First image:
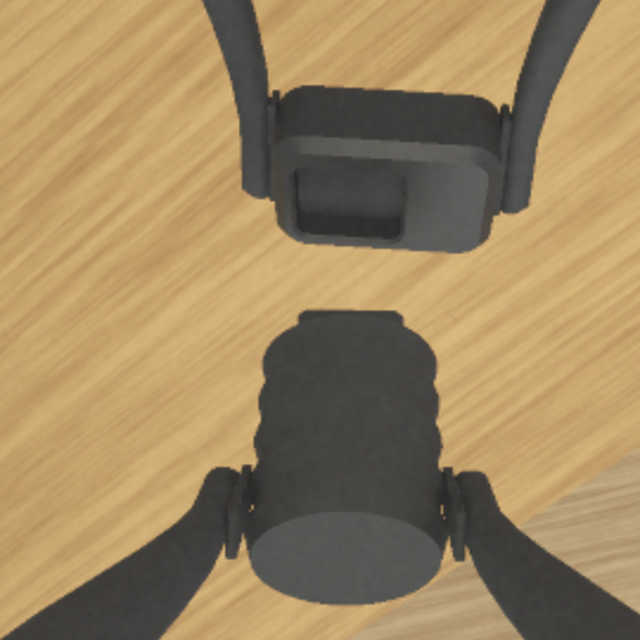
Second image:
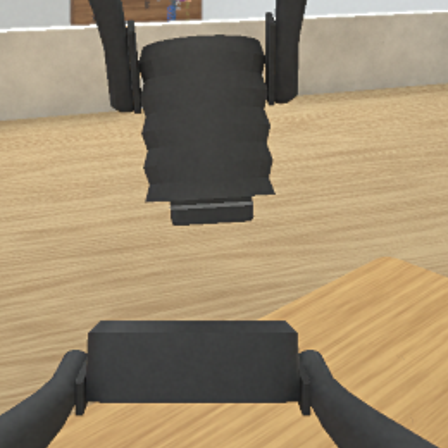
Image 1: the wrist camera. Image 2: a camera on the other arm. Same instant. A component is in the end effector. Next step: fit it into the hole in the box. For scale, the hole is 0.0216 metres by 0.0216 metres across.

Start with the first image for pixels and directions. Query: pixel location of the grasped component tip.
(350, 344)
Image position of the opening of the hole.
(348, 207)
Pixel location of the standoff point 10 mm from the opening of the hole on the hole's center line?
(344, 248)
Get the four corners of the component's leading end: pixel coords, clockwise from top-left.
(300, 309), (401, 310), (397, 377), (302, 375)
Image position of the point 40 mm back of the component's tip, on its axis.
(346, 532)
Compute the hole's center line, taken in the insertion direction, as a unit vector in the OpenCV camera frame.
[0.06, -0.74, 0.67]
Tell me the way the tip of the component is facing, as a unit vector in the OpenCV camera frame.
[-0.01, -0.61, 0.79]
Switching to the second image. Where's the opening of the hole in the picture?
(223, 322)
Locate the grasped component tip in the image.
(211, 222)
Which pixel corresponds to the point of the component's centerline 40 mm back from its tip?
(202, 65)
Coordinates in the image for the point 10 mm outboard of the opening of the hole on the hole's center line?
(223, 277)
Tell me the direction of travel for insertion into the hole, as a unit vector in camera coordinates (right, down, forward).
[0.00, 0.96, -0.29]
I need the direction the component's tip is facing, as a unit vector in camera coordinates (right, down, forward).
[0.06, 0.99, -0.11]
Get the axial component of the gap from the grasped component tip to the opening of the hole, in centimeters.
2.45 cm
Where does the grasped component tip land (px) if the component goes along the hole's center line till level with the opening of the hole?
(212, 323)
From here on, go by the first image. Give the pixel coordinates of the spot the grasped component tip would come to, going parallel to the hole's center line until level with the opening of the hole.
(359, 241)
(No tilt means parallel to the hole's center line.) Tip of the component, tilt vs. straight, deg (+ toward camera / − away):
-11°
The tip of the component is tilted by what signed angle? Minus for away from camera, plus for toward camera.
-11°
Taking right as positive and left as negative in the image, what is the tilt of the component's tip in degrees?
-3°
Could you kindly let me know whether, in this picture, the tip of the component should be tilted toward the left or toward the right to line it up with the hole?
The tip should be tilted toward the right.
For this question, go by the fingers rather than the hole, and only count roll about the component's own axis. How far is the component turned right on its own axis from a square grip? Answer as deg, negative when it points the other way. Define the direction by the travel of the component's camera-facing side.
0
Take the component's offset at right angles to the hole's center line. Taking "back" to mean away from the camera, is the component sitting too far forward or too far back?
too far back
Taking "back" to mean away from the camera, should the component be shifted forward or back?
forward
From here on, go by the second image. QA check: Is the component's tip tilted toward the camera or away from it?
The tip is tilted 11° away from the camera.
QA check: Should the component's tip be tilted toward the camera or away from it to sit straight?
The tip should be tilted 11° toward the camera.
